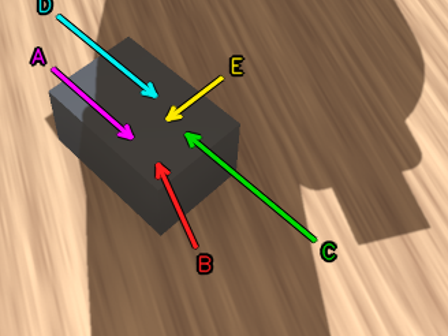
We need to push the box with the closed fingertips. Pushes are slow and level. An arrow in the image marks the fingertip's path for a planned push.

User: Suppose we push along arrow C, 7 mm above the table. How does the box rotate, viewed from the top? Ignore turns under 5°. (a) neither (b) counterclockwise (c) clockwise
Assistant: b
